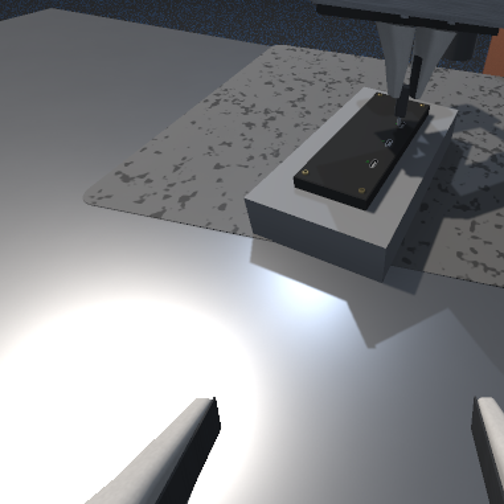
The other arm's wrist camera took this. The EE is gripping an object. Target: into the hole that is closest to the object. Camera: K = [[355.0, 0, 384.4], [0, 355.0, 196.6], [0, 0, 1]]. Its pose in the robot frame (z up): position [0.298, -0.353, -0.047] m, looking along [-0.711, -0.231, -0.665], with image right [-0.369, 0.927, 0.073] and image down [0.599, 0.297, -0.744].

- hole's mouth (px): (401, 125)
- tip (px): (398, 123)
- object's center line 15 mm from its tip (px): (401, 104)
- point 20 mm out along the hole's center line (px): (404, 100)
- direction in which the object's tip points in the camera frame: [-0.13, 0.85, 0.51]
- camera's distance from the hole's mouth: 27.5 cm
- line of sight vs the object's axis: 71 deg
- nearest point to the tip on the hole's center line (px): (401, 124)
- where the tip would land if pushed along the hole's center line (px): (398, 124)
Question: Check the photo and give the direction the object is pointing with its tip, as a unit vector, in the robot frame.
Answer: [0.20, 0.01, -0.98]
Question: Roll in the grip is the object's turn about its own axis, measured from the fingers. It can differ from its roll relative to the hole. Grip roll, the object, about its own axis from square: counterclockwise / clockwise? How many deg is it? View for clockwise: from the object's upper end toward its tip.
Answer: Can't tell exactly from this view: probably between 42 deg clockwise and 13 deg counterclockwise. A closer look or another angle would help.
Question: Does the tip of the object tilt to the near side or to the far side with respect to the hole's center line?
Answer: near side
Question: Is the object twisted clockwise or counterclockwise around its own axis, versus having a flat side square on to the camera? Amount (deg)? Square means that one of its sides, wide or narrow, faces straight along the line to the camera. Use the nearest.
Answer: Can't tell exactly from this view: probably between 33 deg clockwise and 22 deg counterclockwise. A closer look or another angle would help.
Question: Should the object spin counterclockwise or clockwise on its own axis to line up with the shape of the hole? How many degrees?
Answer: Hard to tell from this view: probably between 30 deg clockwise and 25 deg counterclockwise. I'd look again from closer, or from another side.
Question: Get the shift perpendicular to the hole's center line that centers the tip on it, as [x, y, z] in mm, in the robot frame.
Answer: [-0.6, 2.6, 0.0]
